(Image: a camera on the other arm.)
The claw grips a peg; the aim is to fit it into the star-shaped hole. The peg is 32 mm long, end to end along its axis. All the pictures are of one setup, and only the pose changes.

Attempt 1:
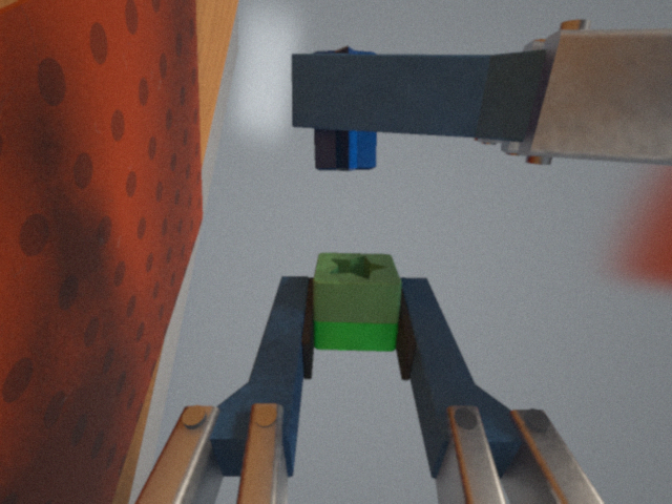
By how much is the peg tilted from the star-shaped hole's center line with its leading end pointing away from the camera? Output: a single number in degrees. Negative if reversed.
-2.9
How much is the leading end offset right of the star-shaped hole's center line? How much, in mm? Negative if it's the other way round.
-5
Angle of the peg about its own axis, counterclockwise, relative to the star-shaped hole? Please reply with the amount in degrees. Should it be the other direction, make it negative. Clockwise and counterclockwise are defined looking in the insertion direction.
-10.9
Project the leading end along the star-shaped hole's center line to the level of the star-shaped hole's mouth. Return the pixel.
(342, 261)
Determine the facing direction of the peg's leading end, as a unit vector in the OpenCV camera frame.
[0.01, 0.95, 0.30]
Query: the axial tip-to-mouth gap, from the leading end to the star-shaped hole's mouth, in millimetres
30 mm

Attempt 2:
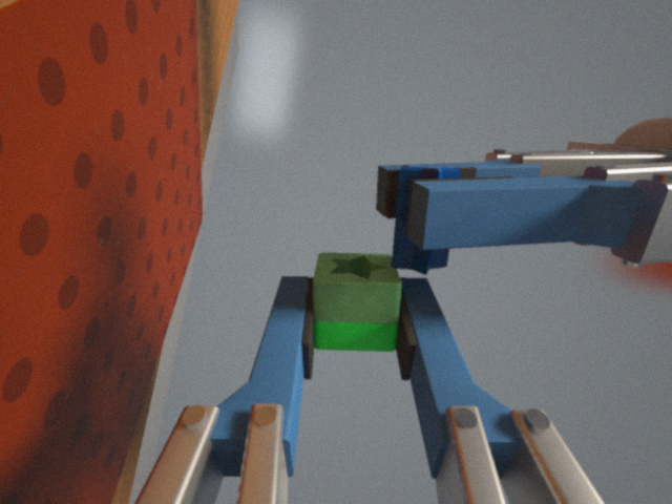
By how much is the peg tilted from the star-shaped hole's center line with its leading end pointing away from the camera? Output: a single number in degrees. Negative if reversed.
-2.5
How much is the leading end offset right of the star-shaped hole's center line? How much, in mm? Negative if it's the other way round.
19
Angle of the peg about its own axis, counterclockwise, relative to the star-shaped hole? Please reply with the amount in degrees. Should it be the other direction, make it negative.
-10.7
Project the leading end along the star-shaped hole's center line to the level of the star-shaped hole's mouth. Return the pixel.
(415, 267)
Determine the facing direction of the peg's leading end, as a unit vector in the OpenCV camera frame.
[-0.03, 0.95, 0.31]
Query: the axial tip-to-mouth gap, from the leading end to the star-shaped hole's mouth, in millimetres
1 mm

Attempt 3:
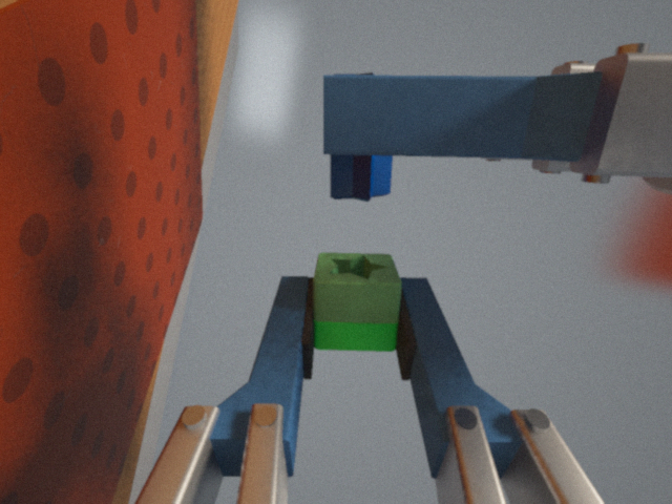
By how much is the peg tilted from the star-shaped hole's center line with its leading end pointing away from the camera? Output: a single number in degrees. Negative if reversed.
2.0
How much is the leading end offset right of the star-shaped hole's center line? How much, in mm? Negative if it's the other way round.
0
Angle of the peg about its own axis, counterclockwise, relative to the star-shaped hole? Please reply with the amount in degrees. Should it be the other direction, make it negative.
0.0
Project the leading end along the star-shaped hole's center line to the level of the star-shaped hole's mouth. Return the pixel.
(354, 268)
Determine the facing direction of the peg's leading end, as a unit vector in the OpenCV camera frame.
[0.00, 0.93, 0.38]
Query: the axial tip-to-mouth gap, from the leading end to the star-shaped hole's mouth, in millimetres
24 mm

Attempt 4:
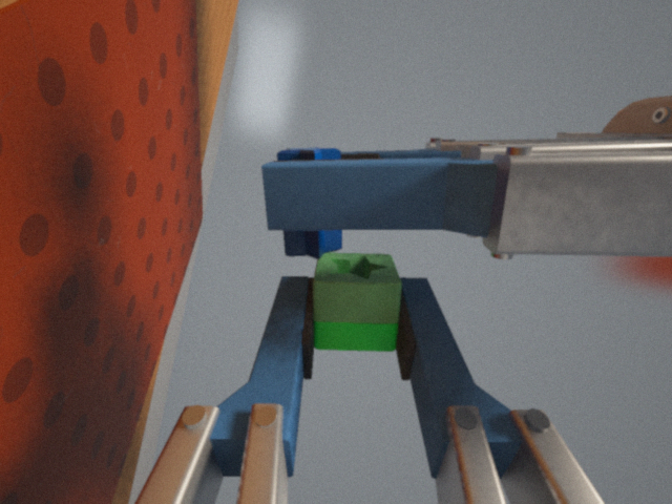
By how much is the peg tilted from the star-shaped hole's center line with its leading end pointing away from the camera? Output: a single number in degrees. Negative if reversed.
0.2
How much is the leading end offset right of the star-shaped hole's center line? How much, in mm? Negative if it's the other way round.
-14
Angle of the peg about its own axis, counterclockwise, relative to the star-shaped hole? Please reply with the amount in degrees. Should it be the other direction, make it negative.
-0.1
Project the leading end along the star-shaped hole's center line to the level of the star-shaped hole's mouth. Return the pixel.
(312, 265)
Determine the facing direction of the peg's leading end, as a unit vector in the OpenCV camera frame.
[0.02, 0.94, 0.35]
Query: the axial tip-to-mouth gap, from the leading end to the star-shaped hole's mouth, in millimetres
5 mm

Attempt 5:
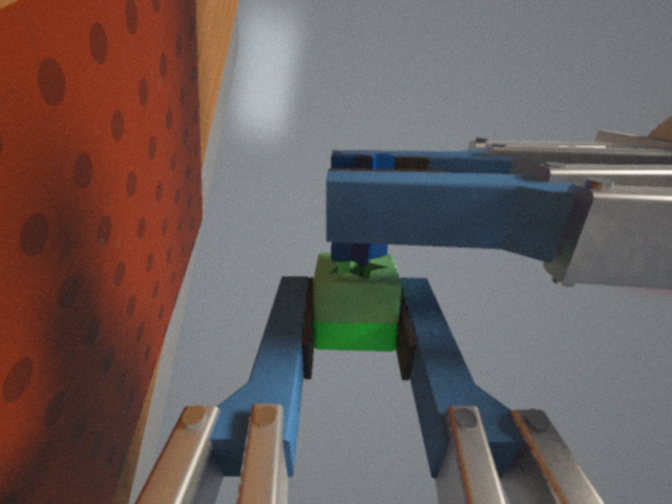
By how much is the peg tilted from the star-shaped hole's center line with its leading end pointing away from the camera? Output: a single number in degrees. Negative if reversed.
0.1
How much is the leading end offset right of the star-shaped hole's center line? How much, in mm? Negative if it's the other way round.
0
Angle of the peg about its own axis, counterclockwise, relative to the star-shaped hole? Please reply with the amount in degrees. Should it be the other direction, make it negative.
0.0
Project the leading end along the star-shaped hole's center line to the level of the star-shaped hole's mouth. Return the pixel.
(355, 269)
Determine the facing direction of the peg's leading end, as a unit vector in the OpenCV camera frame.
[-0.01, 0.94, 0.35]
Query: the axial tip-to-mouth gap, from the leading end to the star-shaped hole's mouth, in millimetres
4 mm

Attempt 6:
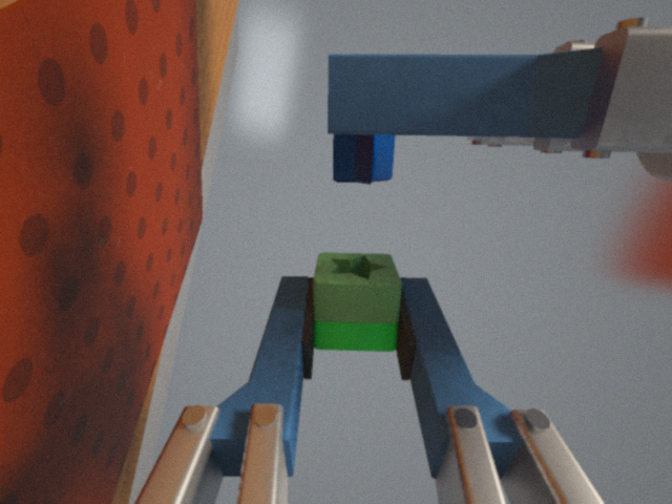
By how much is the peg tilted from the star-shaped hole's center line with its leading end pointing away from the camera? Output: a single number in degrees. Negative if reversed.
0.0
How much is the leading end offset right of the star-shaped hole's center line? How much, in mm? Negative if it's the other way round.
0
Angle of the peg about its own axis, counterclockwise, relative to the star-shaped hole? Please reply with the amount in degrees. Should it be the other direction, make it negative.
0.0
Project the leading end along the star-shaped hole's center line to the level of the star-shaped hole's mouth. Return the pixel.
(356, 266)
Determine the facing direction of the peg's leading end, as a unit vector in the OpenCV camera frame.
[-0.02, 0.94, 0.35]
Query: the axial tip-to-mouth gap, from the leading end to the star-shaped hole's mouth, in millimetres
28 mm

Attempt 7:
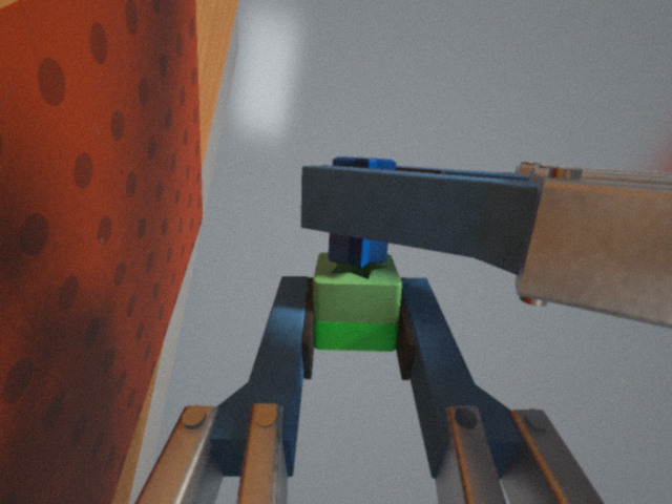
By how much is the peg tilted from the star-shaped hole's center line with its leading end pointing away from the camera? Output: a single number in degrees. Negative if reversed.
-2.8
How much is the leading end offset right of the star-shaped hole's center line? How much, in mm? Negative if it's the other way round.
0
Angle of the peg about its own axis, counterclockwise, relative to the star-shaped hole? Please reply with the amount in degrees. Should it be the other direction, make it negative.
-11.7
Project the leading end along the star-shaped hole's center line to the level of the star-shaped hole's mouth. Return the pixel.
(355, 268)
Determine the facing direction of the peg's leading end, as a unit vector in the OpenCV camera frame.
[-0.05, 0.95, 0.30]
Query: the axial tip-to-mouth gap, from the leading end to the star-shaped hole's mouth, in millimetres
3 mm

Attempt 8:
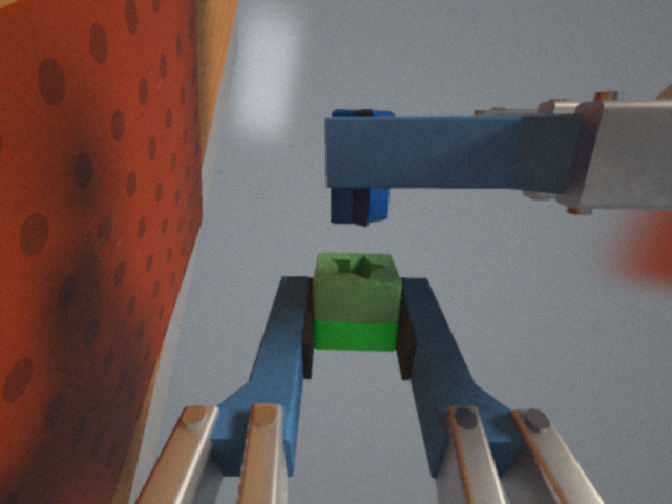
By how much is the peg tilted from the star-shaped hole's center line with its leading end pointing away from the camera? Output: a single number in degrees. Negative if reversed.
0.0
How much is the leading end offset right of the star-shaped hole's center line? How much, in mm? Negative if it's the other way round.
0
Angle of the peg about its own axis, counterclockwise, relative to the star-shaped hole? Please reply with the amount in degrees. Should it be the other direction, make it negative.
0.0
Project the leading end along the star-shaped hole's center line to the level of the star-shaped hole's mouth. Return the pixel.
(354, 266)
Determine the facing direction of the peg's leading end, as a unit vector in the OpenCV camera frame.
[-0.02, 0.94, 0.35]
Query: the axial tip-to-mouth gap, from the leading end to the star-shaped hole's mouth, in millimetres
15 mm
